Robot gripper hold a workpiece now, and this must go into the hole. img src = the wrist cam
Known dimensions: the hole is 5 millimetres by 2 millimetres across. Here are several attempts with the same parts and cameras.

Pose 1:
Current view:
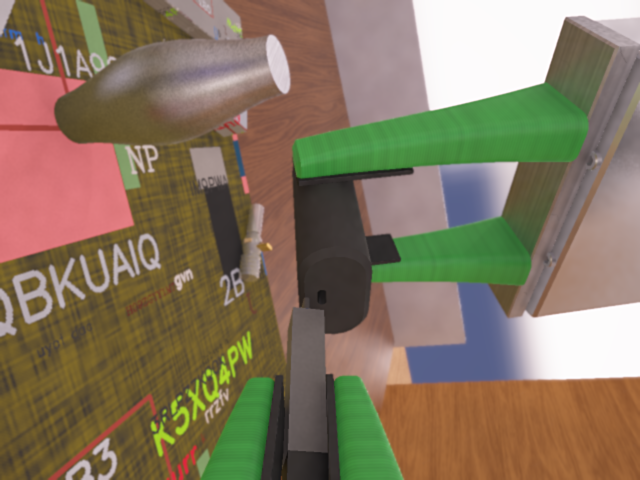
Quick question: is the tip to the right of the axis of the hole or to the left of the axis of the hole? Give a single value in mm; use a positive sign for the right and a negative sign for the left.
-4
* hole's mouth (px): [322, 297]
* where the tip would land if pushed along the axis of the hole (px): [305, 302]

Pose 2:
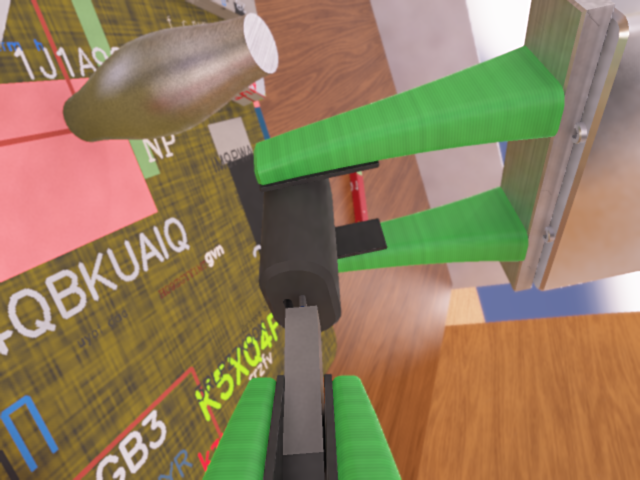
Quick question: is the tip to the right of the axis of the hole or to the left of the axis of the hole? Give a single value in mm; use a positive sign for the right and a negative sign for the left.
3
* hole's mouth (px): [288, 304]
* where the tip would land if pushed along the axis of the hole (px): [303, 299]

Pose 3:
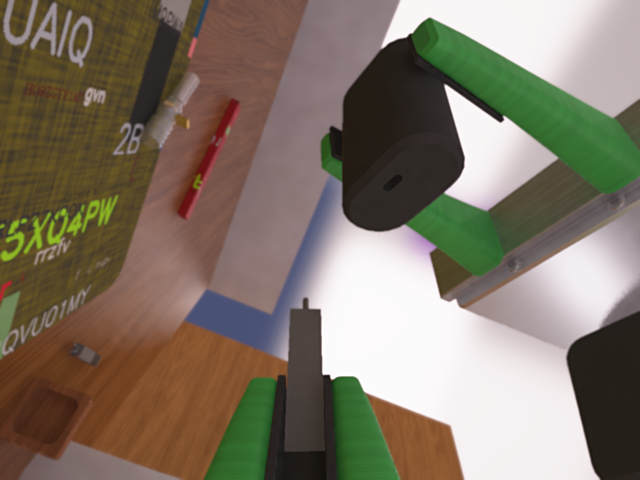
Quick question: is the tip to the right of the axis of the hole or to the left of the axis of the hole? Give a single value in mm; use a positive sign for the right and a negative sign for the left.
-18
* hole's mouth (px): [392, 183]
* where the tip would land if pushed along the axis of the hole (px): [308, 262]

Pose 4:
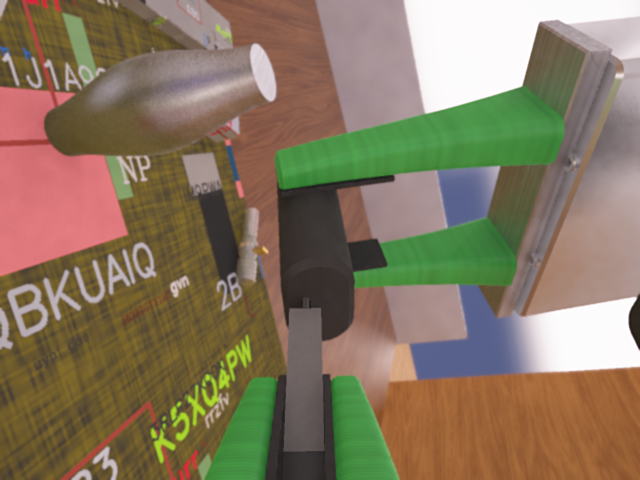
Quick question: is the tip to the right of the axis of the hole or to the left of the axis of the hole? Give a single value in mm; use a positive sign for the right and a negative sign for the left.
0
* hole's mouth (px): [306, 306]
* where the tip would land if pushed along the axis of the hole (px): [305, 302]
